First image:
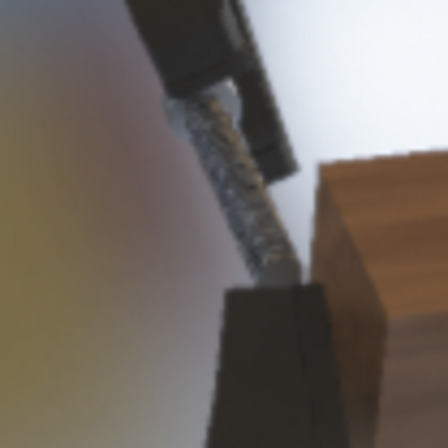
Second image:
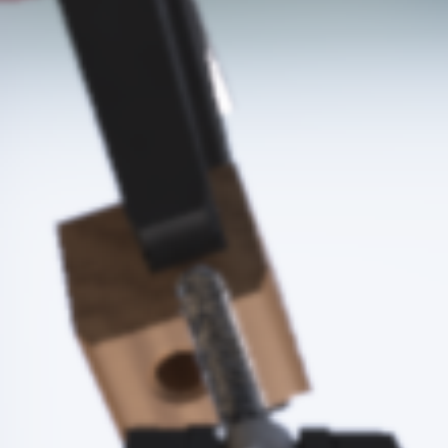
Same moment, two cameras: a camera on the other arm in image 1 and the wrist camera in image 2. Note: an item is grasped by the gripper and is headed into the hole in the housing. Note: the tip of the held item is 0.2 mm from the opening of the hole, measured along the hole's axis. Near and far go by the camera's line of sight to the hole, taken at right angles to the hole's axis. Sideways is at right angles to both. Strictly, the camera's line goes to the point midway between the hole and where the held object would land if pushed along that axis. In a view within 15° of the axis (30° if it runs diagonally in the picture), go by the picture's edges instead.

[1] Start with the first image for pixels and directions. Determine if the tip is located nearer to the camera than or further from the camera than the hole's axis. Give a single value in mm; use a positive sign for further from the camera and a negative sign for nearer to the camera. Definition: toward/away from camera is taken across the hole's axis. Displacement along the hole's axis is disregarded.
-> 0.4
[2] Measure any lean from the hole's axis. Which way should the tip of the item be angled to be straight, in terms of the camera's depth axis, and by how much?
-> Away from the camera, 3°
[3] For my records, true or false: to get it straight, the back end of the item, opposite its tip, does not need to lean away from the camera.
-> True
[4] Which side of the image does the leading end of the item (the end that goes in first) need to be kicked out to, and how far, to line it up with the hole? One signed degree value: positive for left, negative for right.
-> 2°
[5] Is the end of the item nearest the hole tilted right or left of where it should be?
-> right
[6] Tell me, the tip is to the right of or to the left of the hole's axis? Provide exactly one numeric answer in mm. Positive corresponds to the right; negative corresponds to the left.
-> -10.1
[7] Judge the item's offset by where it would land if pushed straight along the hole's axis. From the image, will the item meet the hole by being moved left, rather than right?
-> No
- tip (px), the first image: (280,278)
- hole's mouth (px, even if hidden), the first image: (404,221)
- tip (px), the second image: (198,285)
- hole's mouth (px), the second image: (182,376)
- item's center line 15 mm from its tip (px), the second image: (235,392)
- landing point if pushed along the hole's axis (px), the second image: (197,283)
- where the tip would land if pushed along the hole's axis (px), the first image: (280,280)
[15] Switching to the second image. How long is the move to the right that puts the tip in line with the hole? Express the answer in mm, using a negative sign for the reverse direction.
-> -3.1
